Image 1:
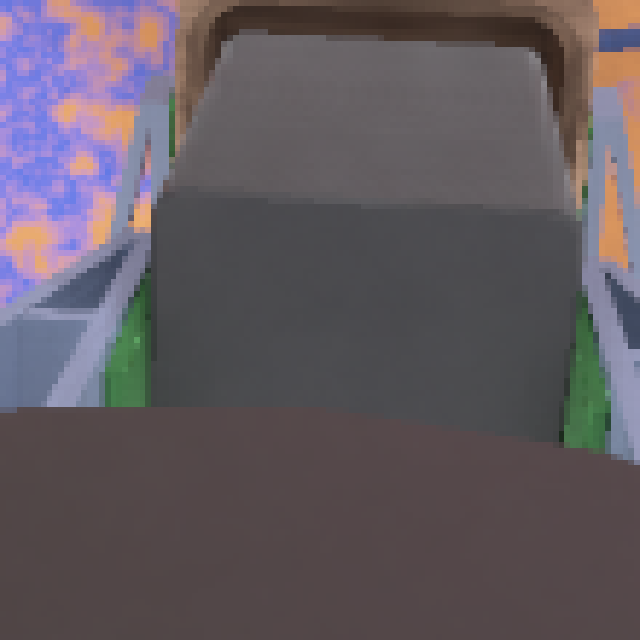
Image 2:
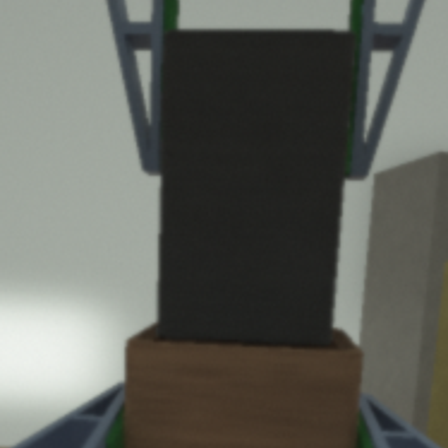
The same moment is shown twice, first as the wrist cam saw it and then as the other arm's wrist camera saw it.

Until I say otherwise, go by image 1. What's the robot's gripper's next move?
It's lined up and straight, so guide it straight in.

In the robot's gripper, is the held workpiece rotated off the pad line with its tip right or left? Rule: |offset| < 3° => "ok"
ok
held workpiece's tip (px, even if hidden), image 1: [372, 190]
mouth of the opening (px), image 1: [374, 187]
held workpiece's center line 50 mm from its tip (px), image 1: [357, 361]
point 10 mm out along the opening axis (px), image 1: [372, 214]
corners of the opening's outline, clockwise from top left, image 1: [204, 4], [571, 22], [536, 362], [194, 338]
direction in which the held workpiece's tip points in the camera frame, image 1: [0.12, -0.35, 0.93]
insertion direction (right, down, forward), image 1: [0.12, -0.34, 0.93]
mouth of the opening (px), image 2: [246, 333]
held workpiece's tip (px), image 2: [245, 332]
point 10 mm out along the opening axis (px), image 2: [248, 288]
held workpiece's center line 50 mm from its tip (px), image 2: [258, 94]
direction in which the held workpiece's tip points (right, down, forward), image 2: [-0.03, 0.97, 0.22]
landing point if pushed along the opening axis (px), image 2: [245, 333]
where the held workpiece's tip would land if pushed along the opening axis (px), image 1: [372, 189]
